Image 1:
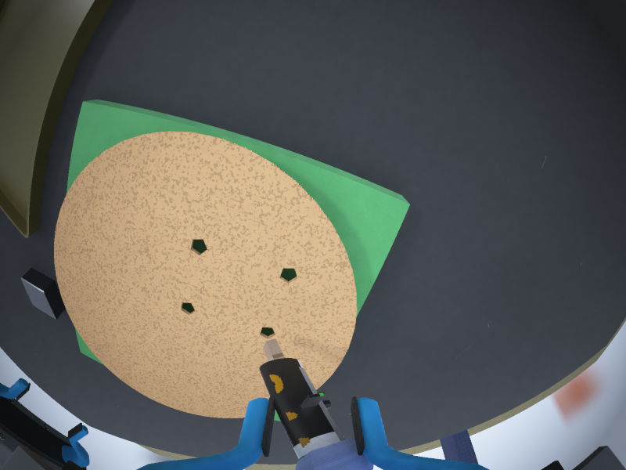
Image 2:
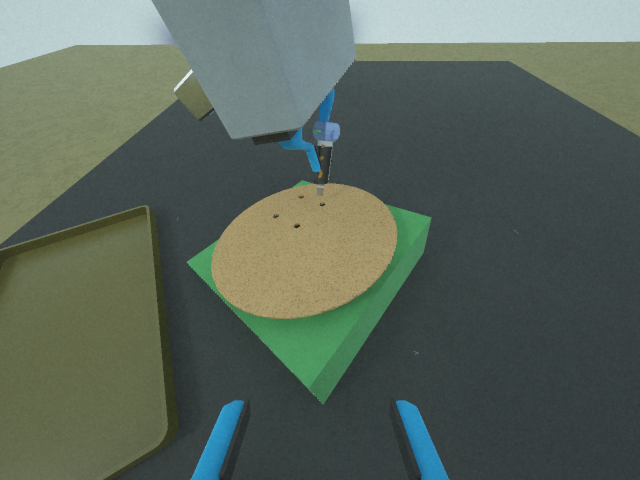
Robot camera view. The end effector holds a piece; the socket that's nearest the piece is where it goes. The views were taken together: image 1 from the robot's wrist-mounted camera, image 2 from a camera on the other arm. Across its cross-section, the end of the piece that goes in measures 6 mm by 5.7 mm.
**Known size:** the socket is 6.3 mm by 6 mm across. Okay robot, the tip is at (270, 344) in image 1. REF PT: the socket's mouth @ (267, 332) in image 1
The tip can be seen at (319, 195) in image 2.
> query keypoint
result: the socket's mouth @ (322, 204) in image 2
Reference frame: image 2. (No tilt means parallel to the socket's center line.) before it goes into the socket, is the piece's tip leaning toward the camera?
yes

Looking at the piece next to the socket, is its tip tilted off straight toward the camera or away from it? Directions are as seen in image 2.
Its tip is tilted off toward the camera.

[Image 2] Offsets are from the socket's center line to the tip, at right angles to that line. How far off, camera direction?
2 mm too far from the camera.

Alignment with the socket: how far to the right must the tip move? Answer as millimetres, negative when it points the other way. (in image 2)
1

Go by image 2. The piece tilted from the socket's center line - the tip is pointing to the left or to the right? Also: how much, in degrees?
17 degrees left

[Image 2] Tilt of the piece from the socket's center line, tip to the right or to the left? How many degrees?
17 degrees left
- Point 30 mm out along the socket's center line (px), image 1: (263, 391)
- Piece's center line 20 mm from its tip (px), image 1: (290, 387)
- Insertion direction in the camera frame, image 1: [-0.10, -0.31, 0.95]
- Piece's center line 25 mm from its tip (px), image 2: (323, 165)
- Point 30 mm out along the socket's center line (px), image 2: (316, 173)
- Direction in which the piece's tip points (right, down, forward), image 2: [-0.10, 0.87, 0.48]
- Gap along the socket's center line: 9 mm
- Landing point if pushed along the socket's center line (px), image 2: (321, 203)
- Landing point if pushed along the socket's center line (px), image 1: (271, 329)

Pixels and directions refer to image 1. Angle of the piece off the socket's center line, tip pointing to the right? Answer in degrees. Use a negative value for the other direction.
-21

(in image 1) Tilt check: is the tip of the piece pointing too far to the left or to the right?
left
